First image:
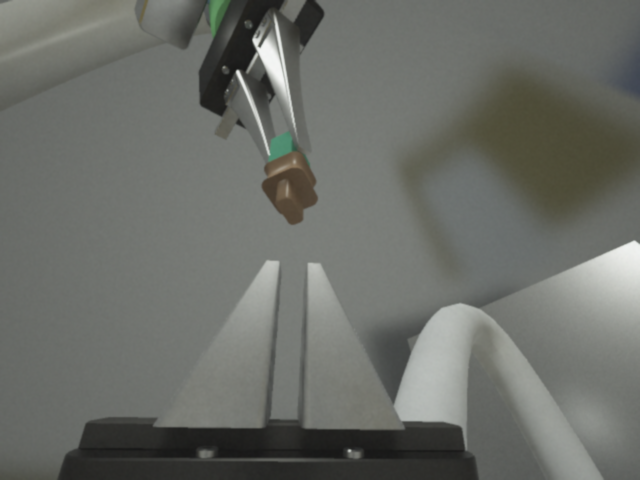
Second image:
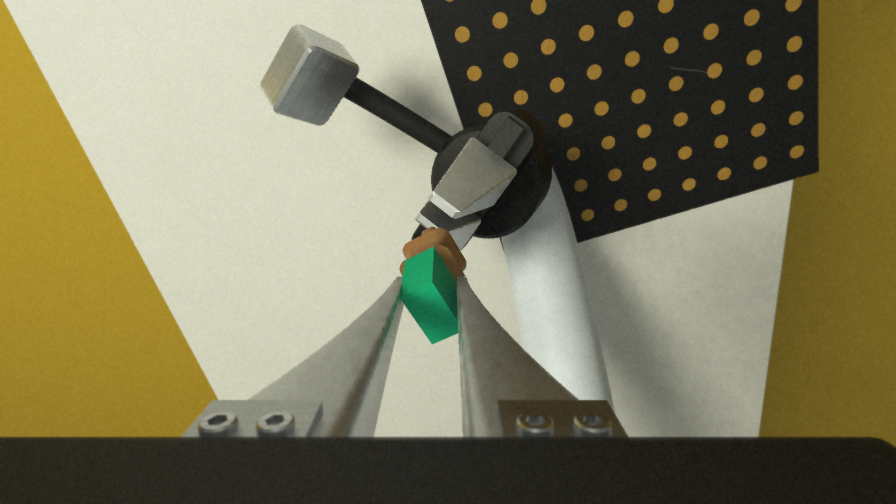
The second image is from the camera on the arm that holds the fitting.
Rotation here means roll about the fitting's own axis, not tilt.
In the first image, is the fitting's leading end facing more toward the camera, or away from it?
Toward
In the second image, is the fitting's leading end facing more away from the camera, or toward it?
Away
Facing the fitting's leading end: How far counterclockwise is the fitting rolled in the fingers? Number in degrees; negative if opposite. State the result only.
-28
